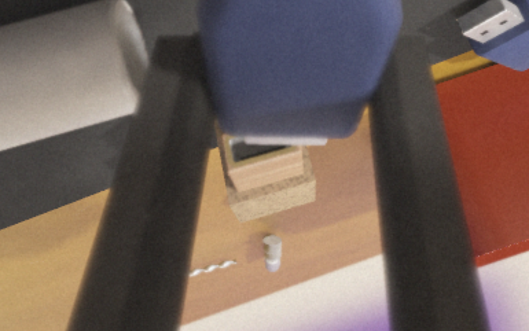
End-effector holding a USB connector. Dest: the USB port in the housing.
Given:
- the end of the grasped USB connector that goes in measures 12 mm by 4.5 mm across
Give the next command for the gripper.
Swing the USB connector's tail end 4° left, pivoting on its leading end. Roll it 16° counterclockwise, as seen from its tail end. Move the USB connector 7 mm left and 7 mm up in the image. Then slide it straight in.
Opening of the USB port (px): [260, 142]
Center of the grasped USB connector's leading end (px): [285, 130]
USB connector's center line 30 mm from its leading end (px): [295, 40]
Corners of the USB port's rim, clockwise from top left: [228, 139], [287, 123], [293, 146], [233, 163]
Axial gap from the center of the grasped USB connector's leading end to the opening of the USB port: 33 mm
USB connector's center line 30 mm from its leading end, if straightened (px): [275, 45]
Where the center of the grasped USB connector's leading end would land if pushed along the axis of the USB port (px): [292, 180]
